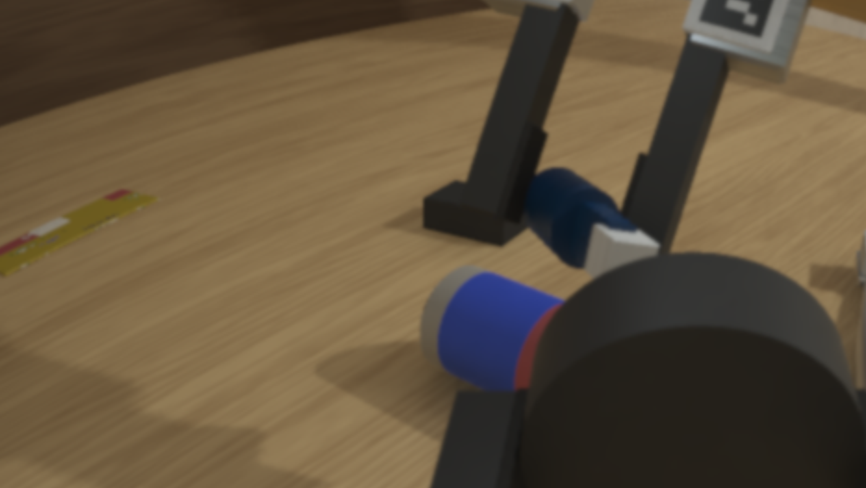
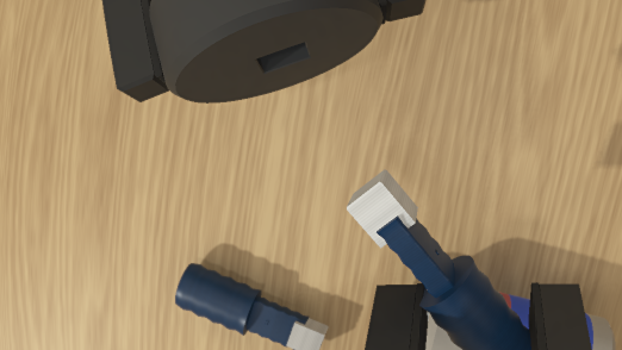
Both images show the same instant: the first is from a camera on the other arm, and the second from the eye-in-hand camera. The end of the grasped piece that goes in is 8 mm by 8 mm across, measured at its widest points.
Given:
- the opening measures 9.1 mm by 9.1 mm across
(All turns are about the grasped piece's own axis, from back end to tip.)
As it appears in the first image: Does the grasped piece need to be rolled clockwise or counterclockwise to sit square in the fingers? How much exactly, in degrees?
clockwise, 3 degrees
